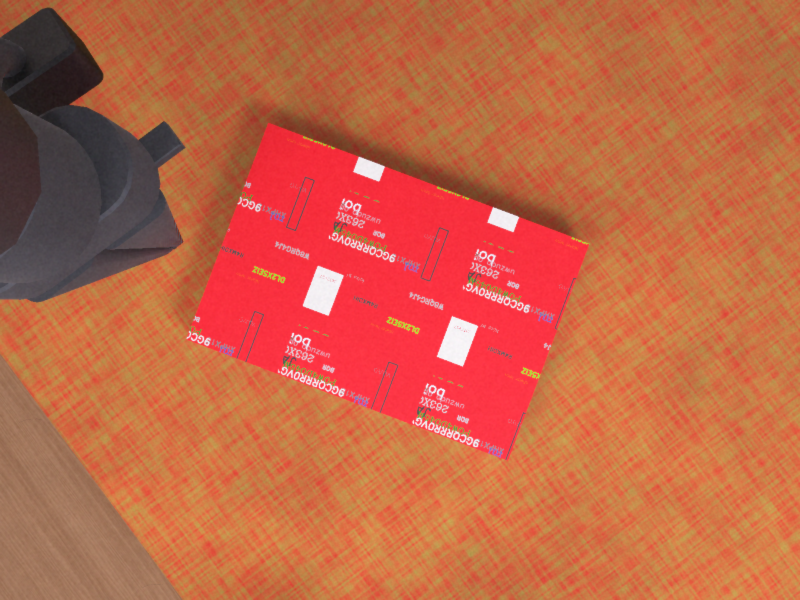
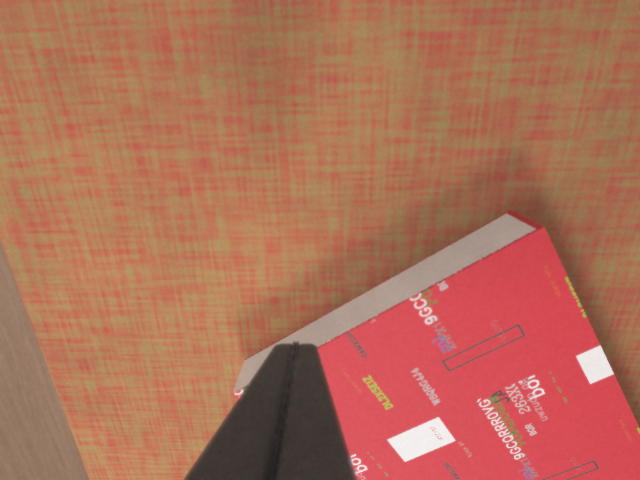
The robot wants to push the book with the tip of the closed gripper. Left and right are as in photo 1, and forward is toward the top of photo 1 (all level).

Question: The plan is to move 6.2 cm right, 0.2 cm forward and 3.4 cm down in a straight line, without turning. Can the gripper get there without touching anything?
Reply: No.
